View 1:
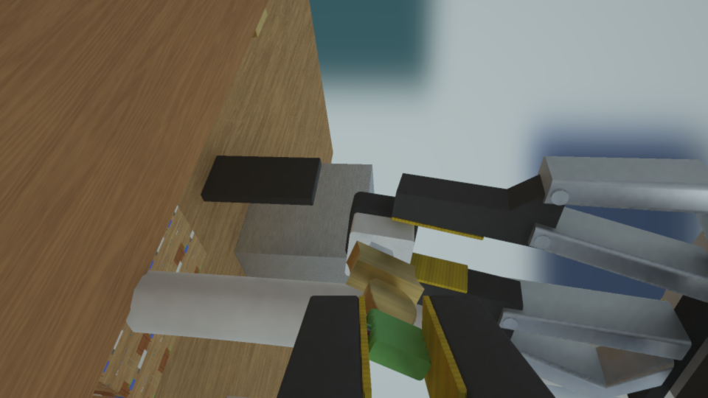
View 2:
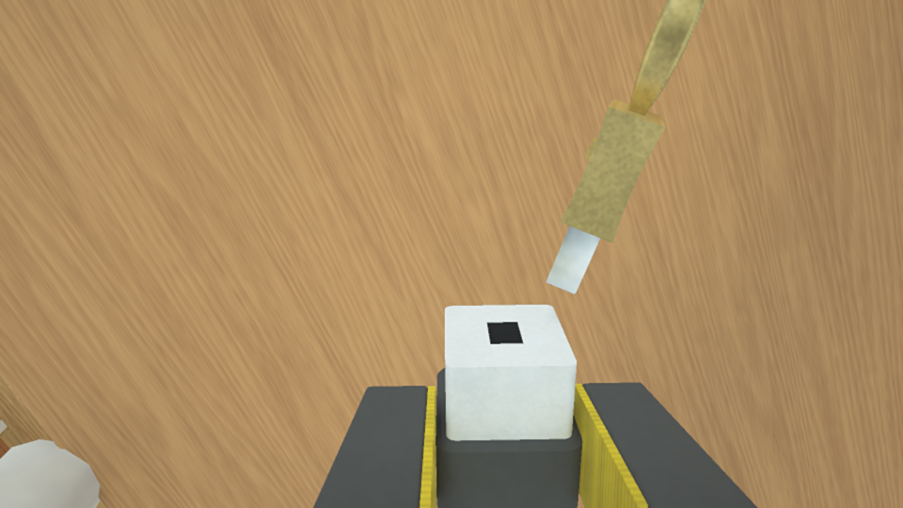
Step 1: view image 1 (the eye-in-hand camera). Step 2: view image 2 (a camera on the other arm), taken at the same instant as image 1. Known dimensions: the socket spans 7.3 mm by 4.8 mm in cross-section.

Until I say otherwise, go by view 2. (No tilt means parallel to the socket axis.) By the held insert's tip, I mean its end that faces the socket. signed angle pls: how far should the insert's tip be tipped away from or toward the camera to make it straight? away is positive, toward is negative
-2°
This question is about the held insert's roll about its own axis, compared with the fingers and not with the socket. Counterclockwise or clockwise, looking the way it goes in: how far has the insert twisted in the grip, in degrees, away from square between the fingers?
clockwise, 25 degrees
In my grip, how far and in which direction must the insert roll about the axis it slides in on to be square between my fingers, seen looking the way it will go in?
25° counterclockwise
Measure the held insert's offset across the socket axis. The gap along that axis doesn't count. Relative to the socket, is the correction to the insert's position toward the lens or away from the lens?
Toward the lens
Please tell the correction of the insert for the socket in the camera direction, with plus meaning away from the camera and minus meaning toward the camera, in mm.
-2 mm
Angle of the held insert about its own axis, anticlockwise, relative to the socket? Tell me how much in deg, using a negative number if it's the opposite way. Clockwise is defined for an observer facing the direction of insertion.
-18
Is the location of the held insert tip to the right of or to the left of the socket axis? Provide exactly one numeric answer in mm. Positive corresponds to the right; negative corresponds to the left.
+8
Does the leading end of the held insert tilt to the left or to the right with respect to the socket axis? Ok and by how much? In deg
left, 19°
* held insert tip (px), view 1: [378, 251]
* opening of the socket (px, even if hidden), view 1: [378, 258]
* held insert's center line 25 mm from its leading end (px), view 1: [385, 286]
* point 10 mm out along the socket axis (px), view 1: [376, 279]
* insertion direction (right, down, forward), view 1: [0.11, -0.49, 0.86]
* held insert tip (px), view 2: [563, 280]
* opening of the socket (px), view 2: [504, 332]
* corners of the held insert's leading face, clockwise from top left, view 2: [552, 267], [579, 278], [574, 294], [545, 282]
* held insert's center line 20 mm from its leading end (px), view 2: [619, 149]
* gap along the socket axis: 8 mm
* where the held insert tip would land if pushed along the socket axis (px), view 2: [560, 329]
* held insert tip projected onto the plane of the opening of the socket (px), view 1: [380, 236]
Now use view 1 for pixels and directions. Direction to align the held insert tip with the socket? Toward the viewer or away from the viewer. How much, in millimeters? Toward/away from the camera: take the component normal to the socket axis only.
away, 8 mm
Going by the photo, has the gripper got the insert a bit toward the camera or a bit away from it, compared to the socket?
A bit toward the camera, 8 mm.
